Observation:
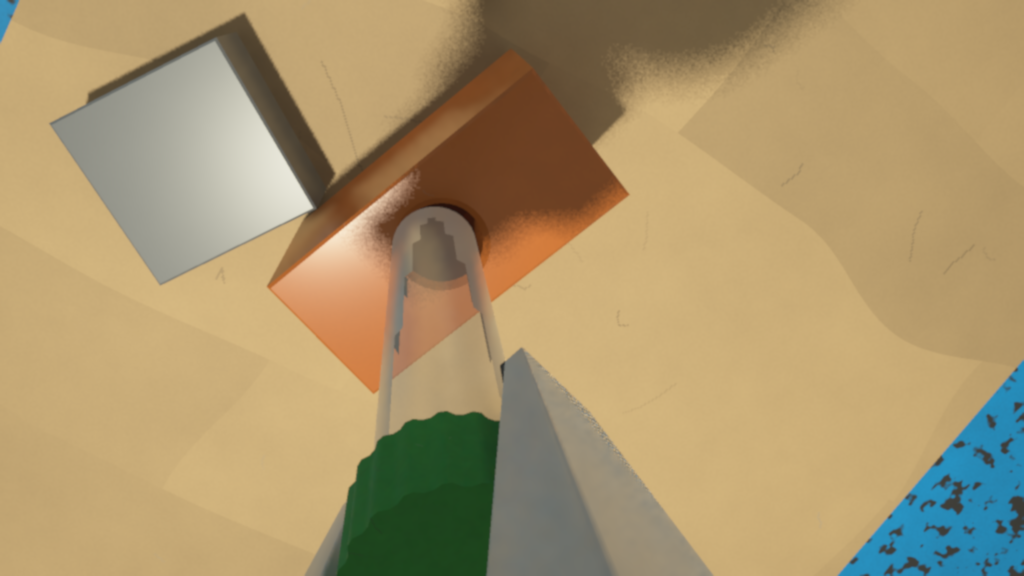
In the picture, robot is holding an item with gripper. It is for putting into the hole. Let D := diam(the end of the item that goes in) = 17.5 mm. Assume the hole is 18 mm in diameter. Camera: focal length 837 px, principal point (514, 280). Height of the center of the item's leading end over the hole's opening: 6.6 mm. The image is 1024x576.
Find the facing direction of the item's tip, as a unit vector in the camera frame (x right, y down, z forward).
[-0.11, -0.32, 0.94]
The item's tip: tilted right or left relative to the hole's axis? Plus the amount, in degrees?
left, 1°
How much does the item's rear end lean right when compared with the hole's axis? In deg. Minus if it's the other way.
1
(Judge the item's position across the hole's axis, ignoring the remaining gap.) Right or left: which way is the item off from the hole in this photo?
It's off to the left.
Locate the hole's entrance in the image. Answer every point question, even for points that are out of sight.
(442, 245)
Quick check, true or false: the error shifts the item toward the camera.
True
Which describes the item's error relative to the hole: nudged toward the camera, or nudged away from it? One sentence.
It's nudged toward the camera.
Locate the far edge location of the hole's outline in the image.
(442, 283)
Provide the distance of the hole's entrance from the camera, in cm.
18.3 cm
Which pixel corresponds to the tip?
(434, 246)
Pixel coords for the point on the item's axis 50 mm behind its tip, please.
(441, 338)
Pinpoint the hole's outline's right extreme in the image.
(483, 244)
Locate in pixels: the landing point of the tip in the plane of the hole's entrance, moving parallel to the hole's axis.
(434, 237)
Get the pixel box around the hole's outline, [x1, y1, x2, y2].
[400, 204, 483, 283]
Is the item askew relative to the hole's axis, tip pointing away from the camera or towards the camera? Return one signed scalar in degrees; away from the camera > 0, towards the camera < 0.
1
